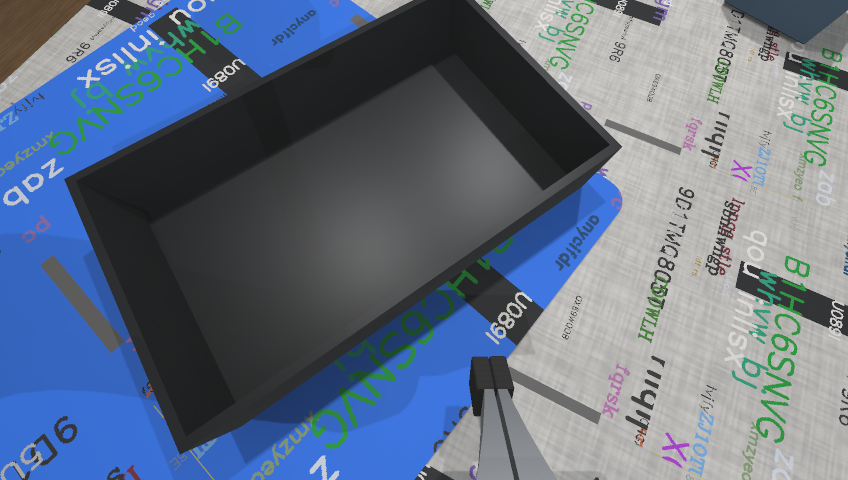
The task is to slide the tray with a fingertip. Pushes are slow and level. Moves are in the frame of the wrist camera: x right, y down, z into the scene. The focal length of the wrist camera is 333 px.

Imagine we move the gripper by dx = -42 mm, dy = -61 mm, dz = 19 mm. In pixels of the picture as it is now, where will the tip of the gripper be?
[391, 226]

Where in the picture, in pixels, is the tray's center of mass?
[359, 190]

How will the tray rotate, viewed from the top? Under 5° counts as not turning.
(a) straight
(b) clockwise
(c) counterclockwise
a

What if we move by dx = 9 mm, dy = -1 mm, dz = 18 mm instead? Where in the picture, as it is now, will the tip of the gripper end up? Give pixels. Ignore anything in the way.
[499, 353]

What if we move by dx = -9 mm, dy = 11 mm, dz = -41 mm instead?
[480, 462]

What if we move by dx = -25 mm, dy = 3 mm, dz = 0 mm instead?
[426, 378]
